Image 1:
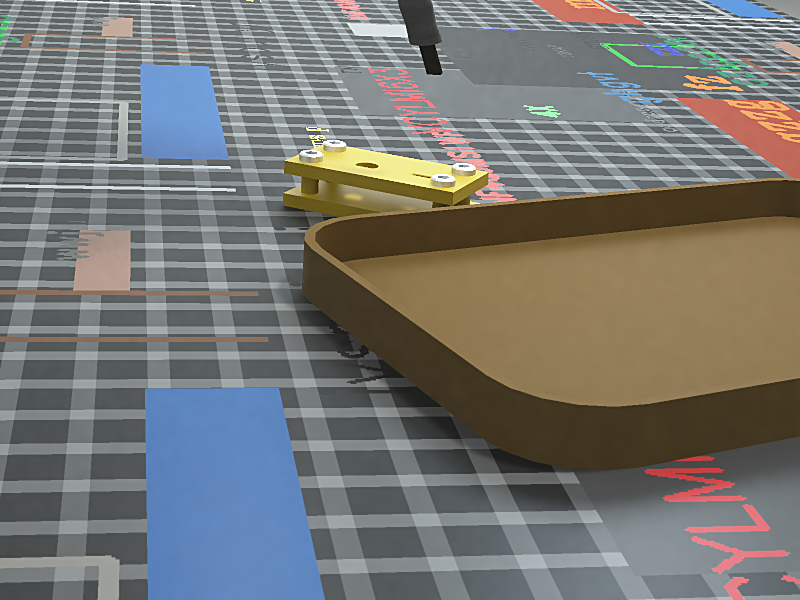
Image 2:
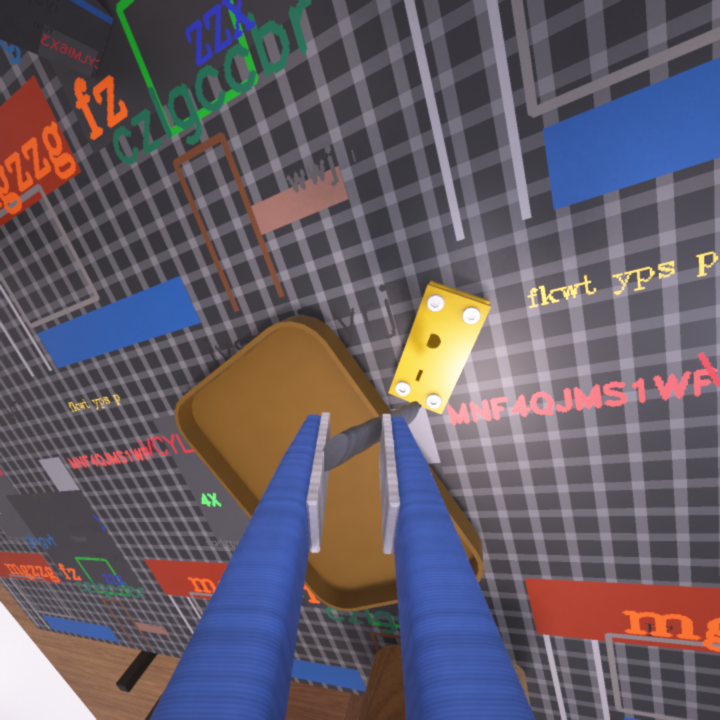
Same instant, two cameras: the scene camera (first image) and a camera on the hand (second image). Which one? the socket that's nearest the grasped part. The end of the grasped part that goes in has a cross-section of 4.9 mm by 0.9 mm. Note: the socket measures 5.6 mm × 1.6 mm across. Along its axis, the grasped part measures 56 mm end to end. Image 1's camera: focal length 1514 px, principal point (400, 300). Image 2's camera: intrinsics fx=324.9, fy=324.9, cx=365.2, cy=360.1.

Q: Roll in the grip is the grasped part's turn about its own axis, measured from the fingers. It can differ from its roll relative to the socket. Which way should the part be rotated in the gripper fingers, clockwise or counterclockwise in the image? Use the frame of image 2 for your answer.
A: Counterclockwise
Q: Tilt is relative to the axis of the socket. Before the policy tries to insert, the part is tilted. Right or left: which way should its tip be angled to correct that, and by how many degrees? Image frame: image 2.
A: Left, 15 degrees
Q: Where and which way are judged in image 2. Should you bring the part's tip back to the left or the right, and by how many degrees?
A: The left, 15°
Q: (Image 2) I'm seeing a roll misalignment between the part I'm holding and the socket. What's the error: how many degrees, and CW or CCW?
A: 13° CW
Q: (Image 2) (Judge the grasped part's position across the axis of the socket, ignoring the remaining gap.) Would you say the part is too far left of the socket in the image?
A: No
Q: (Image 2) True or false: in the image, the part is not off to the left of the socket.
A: True
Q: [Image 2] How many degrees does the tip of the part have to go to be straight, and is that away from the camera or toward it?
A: 15°, toward the camera
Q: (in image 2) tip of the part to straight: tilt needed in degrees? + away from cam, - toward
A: -15°
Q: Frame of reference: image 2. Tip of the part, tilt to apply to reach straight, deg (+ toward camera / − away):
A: 15°
